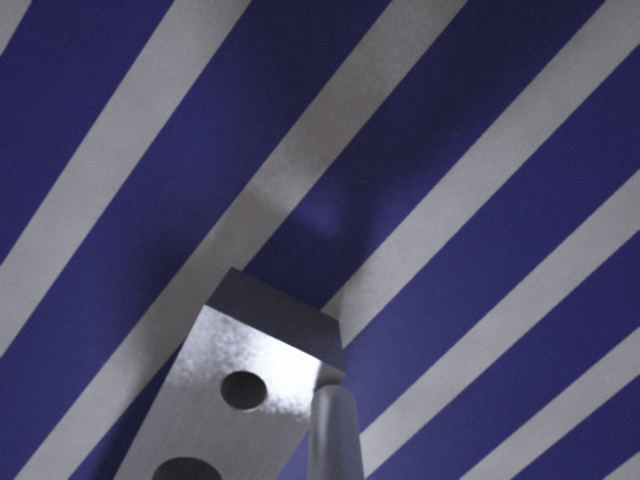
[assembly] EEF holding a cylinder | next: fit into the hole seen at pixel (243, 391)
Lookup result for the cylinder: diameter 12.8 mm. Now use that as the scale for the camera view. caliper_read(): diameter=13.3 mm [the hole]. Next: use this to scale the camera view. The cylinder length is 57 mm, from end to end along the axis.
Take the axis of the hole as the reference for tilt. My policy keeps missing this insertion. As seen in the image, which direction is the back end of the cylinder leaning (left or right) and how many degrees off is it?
Left, 2 degrees

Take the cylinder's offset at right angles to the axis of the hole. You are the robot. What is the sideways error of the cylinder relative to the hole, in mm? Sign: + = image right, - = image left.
+26.2 mm

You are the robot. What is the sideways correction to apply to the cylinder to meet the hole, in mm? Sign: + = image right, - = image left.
-26.2 mm
